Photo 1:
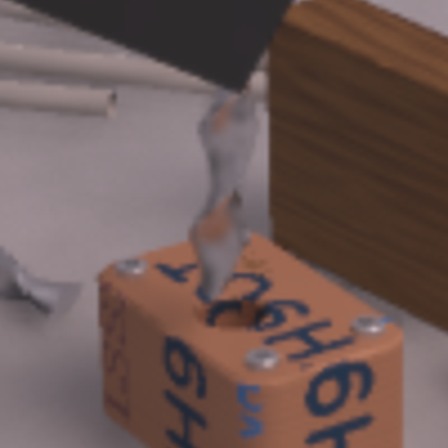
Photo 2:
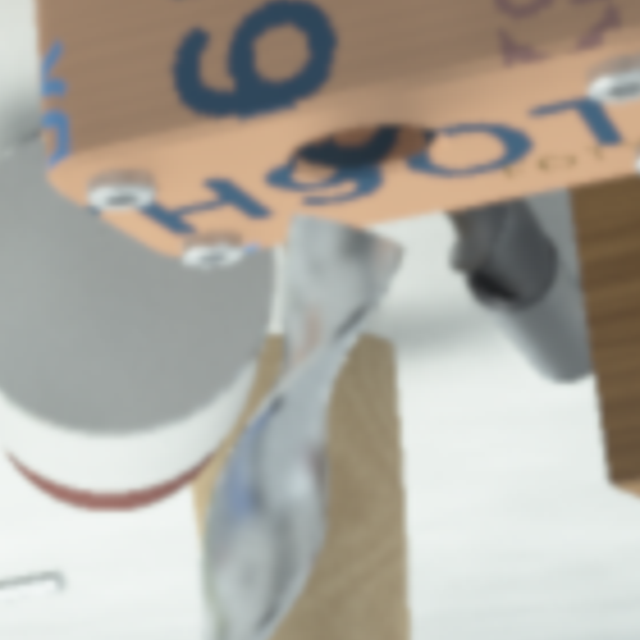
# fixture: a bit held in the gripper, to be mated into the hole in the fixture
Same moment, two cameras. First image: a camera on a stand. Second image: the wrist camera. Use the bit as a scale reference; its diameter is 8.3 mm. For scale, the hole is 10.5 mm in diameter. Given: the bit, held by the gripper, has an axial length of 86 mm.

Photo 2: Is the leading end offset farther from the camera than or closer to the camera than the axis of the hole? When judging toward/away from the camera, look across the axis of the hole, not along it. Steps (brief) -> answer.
Photo 2: leading end at [348, 231], hole at [366, 152]
Photo 1: leading end at [211, 279], hole at [231, 310]
Let g be the gap along the axis, d the offset away from photo 2's camera, and s the offset to the right in photo 2
s ≈ -1.9 mm
In photo 2 it looks 5.3 mm out along the axis: 0.95 g + 0.32 d = 5.3
In photo 1 it looks -2.9 mm across the axis (right is positive): 0.96 d - 0.28 s = -2.9
Solving: g = 6.8 mm, d = -3.6 mm
=> closer
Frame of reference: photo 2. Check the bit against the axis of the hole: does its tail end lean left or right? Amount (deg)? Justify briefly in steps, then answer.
Leading end at [348, 231]
20 mm back along its center line: [270, 502]
If it were straight, that would be at [379, 511]
The difference has a component of 106.8 px left
At about 14.67 px/mm, that's 106.8 / 14.67 = 7.3 mm
Its tail end leans asin(7.3 / 20) = 21° that way, so its leading end points right
=> 21° left
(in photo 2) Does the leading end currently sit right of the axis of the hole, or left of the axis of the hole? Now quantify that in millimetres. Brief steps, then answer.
Leading end at [348, 231], hole at [366, 152]
Gap along the axis ≈ 6.8 mm
Pushed straight in, it lands at [338, 140]
Its miss has a component of 26.6 px left
Scale that way ≈ 14.07 px/mm
Offset = 26.6 / 14.07 = 1.9 mm
=> 1.9 mm left
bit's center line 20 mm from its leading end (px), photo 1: [221, 183]
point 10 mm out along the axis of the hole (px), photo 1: [230, 250]
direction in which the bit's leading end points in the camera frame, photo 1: [-0.14, 0.62, 0.77]
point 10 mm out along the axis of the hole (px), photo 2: [381, 285]
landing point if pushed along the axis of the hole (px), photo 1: [212, 319]
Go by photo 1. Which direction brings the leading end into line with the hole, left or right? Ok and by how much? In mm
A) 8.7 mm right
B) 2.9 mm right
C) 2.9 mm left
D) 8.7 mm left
B
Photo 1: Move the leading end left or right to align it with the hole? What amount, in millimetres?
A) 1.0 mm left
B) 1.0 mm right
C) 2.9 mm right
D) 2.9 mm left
C
